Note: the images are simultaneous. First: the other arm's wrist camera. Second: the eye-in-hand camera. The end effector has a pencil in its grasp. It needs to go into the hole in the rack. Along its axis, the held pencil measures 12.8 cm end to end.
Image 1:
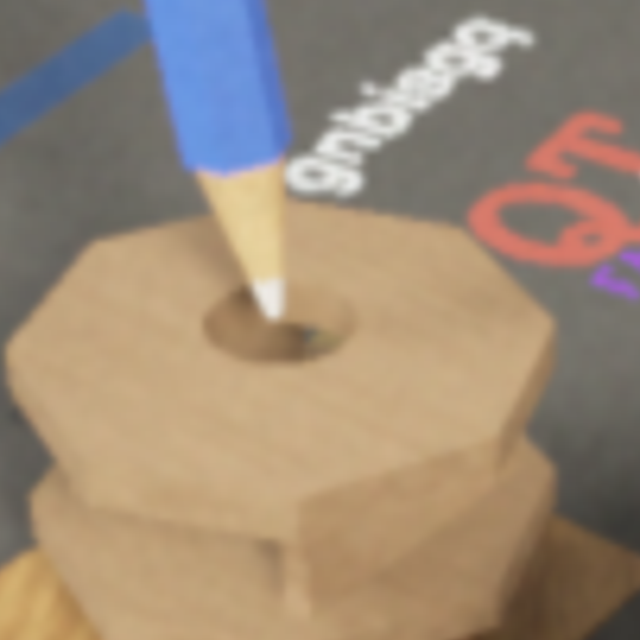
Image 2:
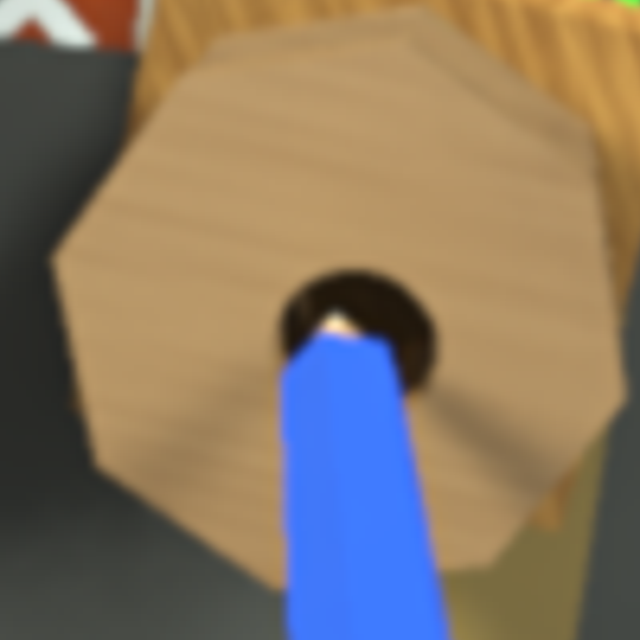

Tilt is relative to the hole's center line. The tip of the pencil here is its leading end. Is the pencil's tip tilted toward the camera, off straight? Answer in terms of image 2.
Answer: No.
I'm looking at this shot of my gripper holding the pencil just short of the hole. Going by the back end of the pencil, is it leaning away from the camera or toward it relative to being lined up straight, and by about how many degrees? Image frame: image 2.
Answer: Toward the camera, 3°
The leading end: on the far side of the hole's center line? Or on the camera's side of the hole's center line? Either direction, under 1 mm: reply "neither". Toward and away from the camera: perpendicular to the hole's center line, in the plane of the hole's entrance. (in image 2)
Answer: Camera's side
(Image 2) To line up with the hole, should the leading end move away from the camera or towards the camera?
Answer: Away
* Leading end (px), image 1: (275, 315)
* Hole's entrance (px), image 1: (281, 322)
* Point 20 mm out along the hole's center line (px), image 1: (266, 132)
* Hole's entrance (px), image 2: (355, 349)
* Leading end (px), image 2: (334, 323)
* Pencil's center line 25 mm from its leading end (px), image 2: (346, 425)
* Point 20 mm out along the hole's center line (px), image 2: (329, 429)
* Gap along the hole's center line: 3.0 mm
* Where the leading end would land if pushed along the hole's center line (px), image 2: (338, 312)
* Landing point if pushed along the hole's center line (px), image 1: (277, 343)
